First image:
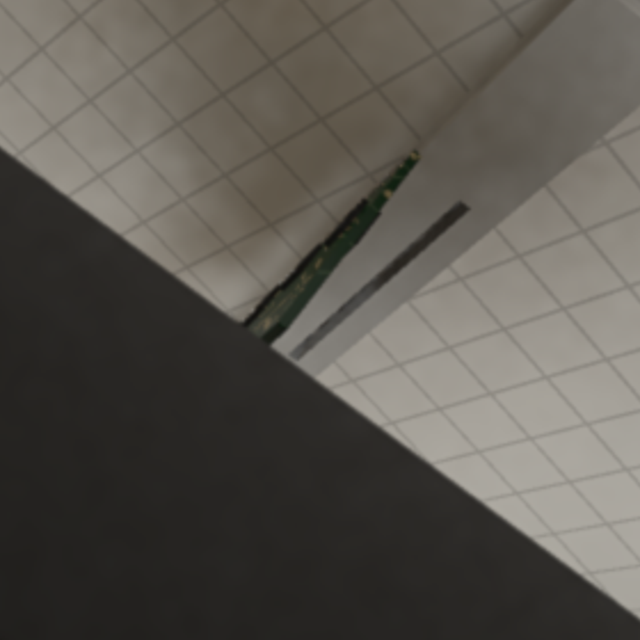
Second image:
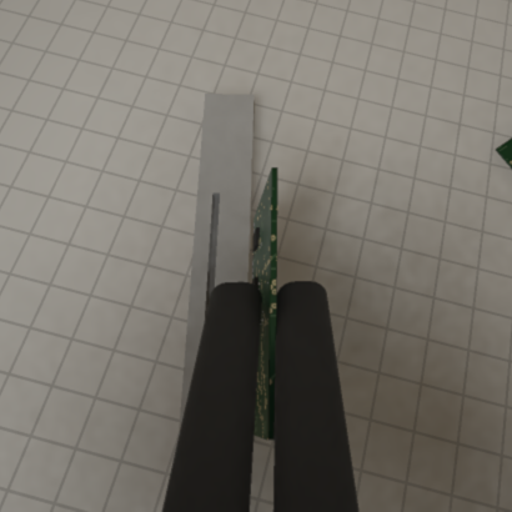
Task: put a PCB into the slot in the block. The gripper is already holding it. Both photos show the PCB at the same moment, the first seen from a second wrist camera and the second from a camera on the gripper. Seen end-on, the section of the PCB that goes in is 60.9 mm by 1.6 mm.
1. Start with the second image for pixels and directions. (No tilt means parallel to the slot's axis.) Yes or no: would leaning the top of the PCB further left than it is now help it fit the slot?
yes
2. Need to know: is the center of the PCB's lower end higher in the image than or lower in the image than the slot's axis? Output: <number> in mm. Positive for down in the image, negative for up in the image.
11.6
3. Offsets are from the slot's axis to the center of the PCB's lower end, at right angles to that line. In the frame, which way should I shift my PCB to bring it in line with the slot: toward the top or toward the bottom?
top
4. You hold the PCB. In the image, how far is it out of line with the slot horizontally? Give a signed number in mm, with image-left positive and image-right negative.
-14.7 mm
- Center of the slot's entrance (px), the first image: (369, 289)
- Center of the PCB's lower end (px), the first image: (321, 248)
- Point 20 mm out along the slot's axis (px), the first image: (334, 367)
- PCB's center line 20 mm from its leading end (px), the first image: (263, 320)
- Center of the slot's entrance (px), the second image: (210, 283)
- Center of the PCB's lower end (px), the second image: (253, 316)
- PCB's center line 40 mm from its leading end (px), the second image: (271, 291)
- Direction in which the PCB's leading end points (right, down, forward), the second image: [-0.22, 0.43, 0.87]
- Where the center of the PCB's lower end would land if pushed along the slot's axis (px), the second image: (254, 321)
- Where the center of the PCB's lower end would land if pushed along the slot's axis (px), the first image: (341, 211)
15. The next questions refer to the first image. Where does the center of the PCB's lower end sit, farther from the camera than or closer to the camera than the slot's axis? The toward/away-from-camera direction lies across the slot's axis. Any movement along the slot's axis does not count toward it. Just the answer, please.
Closer
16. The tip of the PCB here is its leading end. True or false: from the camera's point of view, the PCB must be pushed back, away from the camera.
True
